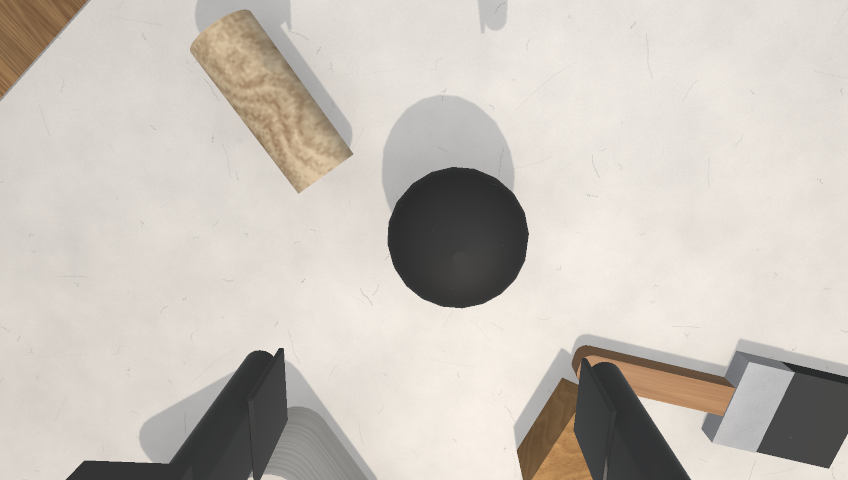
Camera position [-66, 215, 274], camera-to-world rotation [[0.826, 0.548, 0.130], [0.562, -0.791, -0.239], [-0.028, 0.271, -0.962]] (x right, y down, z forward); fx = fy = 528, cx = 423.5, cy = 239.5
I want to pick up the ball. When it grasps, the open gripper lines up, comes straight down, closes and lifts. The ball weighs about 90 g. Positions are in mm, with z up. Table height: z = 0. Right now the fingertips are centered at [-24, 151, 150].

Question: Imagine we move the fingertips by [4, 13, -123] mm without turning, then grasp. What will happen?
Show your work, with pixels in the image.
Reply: Open fingertips: [377, 234] and [536, 238]
Their height above the table: 27 mm
Way in: clear.
The fingers overlap it by 39 mm from their tips.
Width at the pads: 65 mm
Once gripped, the pads press on it head-on.
Weight: about 90 g
Center of mass: [457, 237], 2 mm horizontally from the middle of where it's gripped
The pads can hold that.
Answer: It's held firmly, and lifts cleanly.
